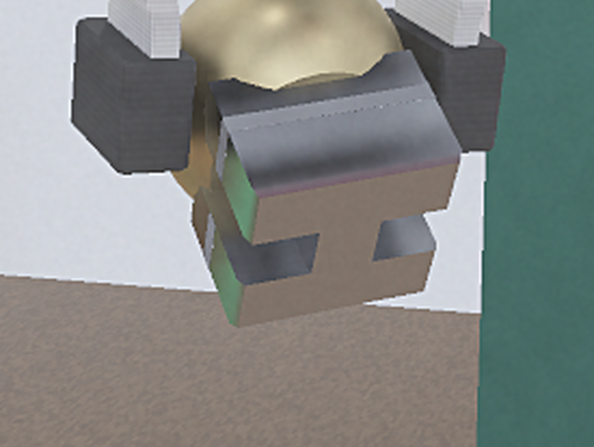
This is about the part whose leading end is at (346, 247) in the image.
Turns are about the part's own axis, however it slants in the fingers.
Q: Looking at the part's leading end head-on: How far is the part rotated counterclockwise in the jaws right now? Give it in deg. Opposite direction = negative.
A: 9
